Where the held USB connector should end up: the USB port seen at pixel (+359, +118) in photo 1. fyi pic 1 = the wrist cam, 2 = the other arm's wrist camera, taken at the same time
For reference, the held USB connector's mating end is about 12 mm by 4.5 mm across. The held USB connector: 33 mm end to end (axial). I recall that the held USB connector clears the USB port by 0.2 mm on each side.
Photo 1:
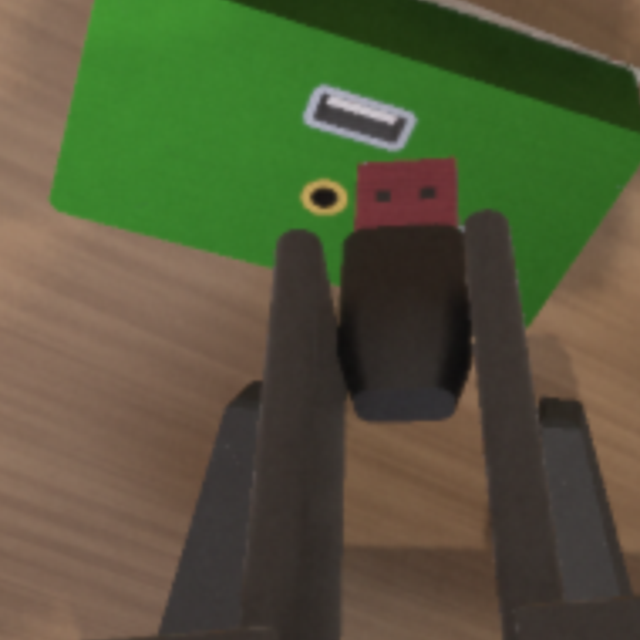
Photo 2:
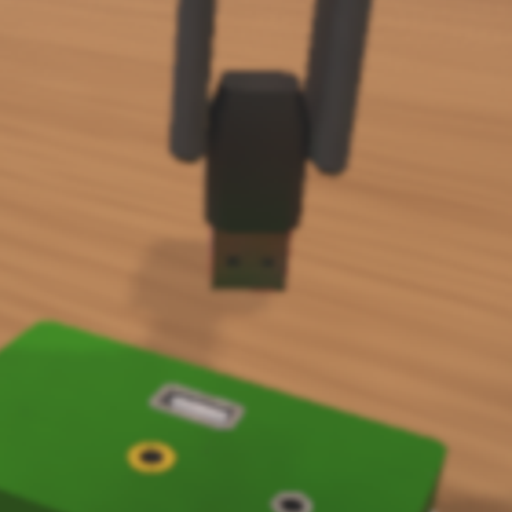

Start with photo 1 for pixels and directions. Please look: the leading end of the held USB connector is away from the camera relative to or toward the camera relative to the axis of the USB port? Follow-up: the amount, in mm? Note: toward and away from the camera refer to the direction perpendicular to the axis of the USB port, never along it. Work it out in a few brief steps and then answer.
Photo 1: leading end at (408, 171), USB port at (359, 118)
Photo 2: leading end at (247, 284), USB port at (197, 406)
Let g be the gap along the axis, d the offset away from photo 1's camera, and s the offset to the right in photo 1
s ≈ 6.3 mm
In photo 1 it looks 6.0 mm out along the axis: 0.62 g + 0.79 d - 0.02 s = 6.0
In photo 2 it looks 19.8 mm out along the axis: 0.82 g - 0.57 d - 0.05 s = 19.8
Solving: g = 19.4 mm, d = -7.4 mm
Final answer: toward, 7.4 mm
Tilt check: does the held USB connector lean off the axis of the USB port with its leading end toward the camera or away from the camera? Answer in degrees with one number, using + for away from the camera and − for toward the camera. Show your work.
If it were straight, the held USB connector would be seen about 40° from end-on
It's seen about 48° from end-on
Its back end leans 48 - 40 = 8° away from the camera, so its leading end points toward the camera
Final answer: -8
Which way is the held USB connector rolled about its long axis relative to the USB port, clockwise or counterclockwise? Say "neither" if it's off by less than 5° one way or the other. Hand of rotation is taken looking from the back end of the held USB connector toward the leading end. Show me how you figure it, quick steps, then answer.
Across its leading end, its midline runs from (359, 174) to (457, 168)
Matched to the USB port, that would run from (361, 158) to (453, 183)
So it's rolled about 27° counterclockwise
Final answer: counterclockwise
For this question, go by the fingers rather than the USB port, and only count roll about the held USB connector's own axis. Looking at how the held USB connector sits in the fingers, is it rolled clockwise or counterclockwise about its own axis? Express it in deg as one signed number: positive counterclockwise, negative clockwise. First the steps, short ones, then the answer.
Across its leading end, its midline runs from (359, 174) to (457, 168)
Square in the fingers, that would run from (359, 173) to (457, 168)
So it's rolled about 0°
Final answer: 0
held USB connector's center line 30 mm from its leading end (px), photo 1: (404, 379)
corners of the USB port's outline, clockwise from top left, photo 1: (322, 92), (408, 118), (395, 144), (311, 119)
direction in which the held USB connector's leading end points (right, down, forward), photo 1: [0.01, -0.83, 0.56]
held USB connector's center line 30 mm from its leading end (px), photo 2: (259, 103)
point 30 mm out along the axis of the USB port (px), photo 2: (206, 237)
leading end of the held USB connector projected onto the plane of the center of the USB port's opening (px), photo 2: (238, 386)
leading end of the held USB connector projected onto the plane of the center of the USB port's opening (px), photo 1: (407, 75)
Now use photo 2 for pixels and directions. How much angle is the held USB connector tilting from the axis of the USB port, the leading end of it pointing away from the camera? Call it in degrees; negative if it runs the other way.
8
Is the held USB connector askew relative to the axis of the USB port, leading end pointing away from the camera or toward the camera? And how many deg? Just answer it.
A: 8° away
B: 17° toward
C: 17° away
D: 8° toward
A
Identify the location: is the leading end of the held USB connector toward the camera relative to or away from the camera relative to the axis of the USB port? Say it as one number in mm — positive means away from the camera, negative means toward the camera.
7.0
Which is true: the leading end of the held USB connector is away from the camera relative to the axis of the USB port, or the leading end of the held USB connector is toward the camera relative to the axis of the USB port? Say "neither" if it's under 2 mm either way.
away
